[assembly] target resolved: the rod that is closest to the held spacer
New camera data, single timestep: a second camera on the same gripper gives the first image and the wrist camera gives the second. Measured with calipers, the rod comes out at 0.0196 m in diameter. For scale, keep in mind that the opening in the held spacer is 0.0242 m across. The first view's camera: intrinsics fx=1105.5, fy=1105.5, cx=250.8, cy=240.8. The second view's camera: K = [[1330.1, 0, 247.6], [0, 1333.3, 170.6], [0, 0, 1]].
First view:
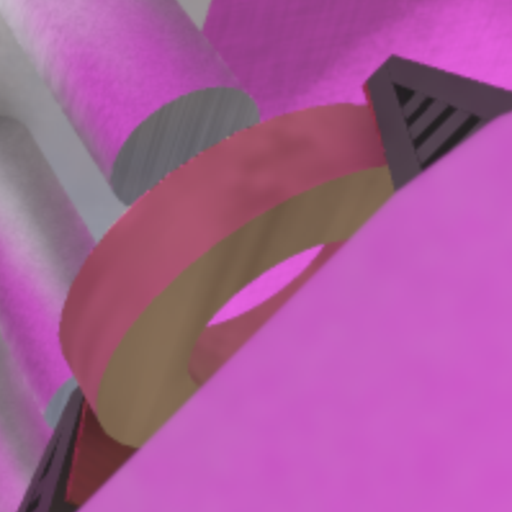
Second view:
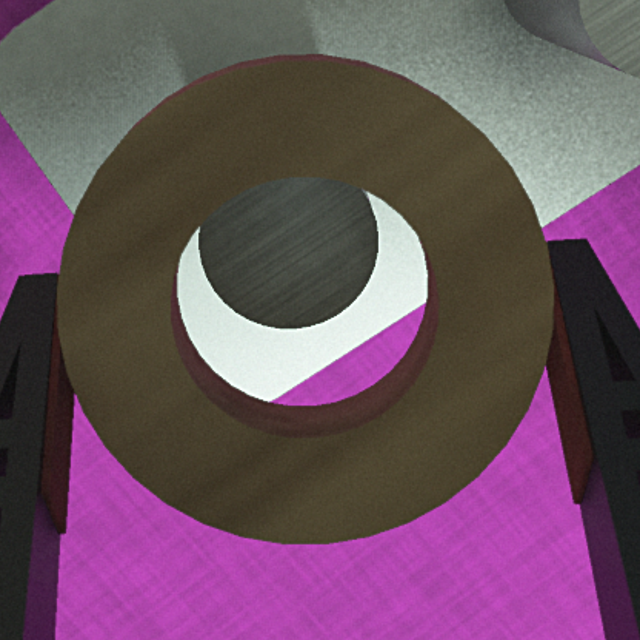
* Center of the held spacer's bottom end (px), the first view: [245, 256]
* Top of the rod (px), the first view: [187, 151]
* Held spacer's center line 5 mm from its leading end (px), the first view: [269, 290]
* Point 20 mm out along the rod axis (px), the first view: [274, 276]
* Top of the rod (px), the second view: [288, 242]
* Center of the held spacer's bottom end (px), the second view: [302, 285]
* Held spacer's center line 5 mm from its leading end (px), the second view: [303, 298]
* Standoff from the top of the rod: 16.0 mm
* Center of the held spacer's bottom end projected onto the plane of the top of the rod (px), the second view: [299, 247]
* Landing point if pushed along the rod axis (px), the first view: [177, 157]
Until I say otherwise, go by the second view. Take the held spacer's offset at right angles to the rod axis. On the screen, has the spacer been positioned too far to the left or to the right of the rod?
It has been positioned too far to the right.
